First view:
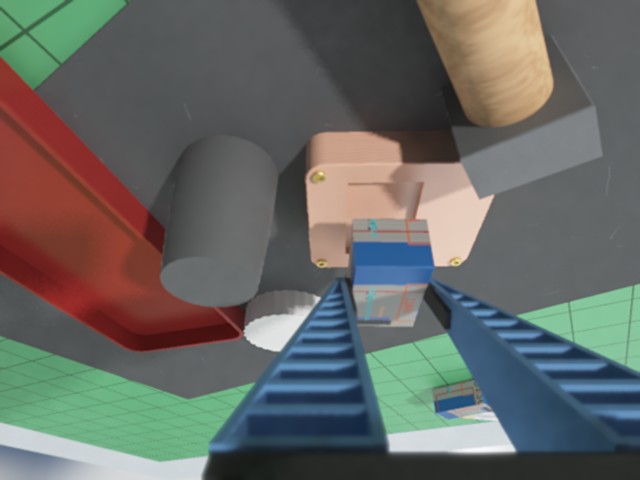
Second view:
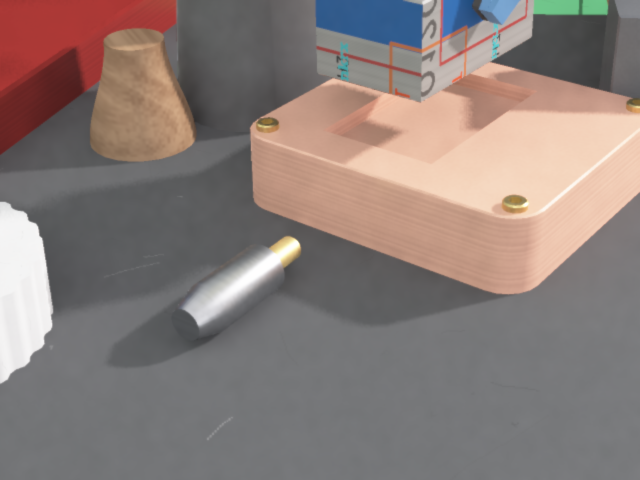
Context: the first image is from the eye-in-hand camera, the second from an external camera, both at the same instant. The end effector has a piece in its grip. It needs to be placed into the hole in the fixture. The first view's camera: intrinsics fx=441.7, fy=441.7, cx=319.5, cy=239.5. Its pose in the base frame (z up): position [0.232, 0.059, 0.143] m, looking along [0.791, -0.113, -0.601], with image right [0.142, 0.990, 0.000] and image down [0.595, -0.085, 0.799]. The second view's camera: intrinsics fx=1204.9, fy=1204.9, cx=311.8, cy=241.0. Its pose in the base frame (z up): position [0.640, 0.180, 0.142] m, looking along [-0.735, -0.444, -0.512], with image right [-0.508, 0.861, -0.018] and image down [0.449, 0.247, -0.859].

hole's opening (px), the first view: (380, 221)
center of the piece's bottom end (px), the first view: (382, 253)
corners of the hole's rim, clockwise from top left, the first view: (348, 183), (424, 181), (407, 253), (345, 254)
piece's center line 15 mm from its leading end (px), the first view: (385, 282)
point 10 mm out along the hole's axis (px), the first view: (382, 239)
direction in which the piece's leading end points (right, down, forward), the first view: [0.01, -0.80, 0.60]
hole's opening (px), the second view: (433, 110)
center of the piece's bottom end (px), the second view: (427, 56)
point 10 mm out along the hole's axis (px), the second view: (434, 72)
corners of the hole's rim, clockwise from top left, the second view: (323, 130), (434, 64), (537, 91), (431, 164)
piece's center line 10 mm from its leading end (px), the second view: (428, 16)
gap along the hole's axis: 15.3 mm
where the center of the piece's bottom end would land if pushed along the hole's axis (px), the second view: (425, 114)
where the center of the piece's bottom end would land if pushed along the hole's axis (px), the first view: (379, 226)

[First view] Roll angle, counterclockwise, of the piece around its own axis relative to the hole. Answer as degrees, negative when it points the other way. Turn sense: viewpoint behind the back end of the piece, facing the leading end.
-1.3

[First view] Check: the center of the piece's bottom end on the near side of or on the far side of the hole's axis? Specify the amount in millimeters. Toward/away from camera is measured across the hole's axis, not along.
3.2 mm to the far side

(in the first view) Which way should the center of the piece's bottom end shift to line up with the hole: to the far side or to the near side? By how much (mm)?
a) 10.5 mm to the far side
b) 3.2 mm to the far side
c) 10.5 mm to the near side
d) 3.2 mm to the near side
d

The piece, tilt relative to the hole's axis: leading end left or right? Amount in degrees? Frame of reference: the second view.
0.6 degrees right

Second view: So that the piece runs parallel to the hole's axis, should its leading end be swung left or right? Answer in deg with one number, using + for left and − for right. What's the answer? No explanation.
0.6
